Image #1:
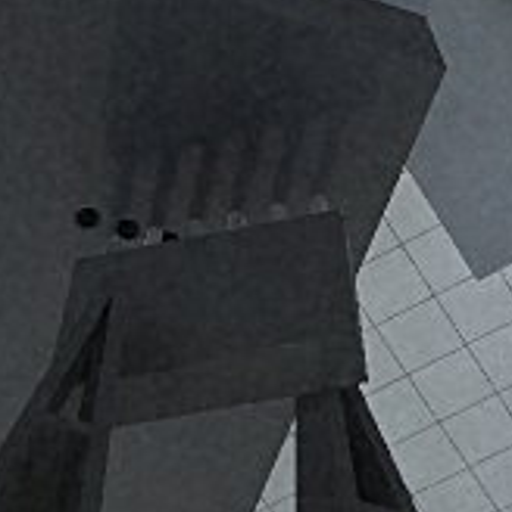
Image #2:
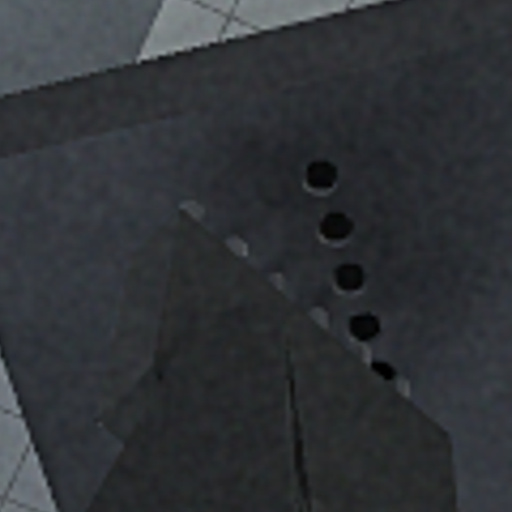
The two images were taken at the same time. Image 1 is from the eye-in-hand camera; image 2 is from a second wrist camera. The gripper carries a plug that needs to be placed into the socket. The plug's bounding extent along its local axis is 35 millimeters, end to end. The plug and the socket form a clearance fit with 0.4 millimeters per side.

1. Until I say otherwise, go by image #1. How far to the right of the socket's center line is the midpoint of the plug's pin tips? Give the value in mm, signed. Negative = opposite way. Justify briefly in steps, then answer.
Leading end at (215, 222), socket at (186, 248)
Gap along the axis ≈ 0.8 mm
Pushed straight in, it lands at (215, 219)
Its miss has a component of 28.7 px right
Scale that way ≈ 8.15 px/mm
Offset = 28.7 / 8.15 = 3.5 mm
So: 3.5
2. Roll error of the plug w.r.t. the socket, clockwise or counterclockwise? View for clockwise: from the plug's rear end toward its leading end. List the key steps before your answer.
Across its leading end, its midline runs from (109, 243) to (323, 202)
Matched to the socket, that would run from (110, 190) to (319, 254)
So it's rolled about 31° counterclockwise
So: counterclockwise
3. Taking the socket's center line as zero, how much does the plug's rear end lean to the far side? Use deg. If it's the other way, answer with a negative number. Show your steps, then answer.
If it were straight, the plug would be seen about 28° from end-on
It's seen about 28° from end-on
Its rear end leans 28 - 28 = 0°
So: 0
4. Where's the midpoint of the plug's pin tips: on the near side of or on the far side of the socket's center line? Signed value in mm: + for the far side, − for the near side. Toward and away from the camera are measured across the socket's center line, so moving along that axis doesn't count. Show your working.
Image #1: leading end at (215, 222), socket at (186, 248)
Image #2: leading end at (296, 300), socket at (356, 304)
Let g be the gap along the axis, d the offset away from image #1's camera, and s the offset to the right in image #1
s ≈ 3.5 mm
In image #1 it looks -3.3 mm out along the axis: 0.49 g + 0.87 d - 0.02 s = -3.3
In image #2 it looks -0.4 mm out along the axis: 0.44 g - 0.47 d - 0.76 s = -0.4
Solving: g = 0.7 mm, d = -4.1 mm
So: -4.1
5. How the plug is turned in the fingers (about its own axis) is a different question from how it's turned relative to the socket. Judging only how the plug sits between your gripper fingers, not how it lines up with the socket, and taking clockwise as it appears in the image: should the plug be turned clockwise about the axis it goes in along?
Yes
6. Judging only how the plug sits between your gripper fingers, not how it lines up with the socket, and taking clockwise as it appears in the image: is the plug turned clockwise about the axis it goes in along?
No
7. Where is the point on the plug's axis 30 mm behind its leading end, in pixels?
(208, 358)
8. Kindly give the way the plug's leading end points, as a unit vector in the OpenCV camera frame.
[0.00, -0.38, 0.92]
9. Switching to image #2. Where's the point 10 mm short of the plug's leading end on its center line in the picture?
(294, 355)
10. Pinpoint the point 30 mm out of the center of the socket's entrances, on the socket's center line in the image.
(357, 480)
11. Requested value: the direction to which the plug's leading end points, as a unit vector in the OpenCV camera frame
[0.00, -0.38, 0.92]
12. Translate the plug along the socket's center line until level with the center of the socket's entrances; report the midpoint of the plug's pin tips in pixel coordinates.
(296, 296)
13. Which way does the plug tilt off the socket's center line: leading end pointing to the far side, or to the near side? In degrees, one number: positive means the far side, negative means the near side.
-2
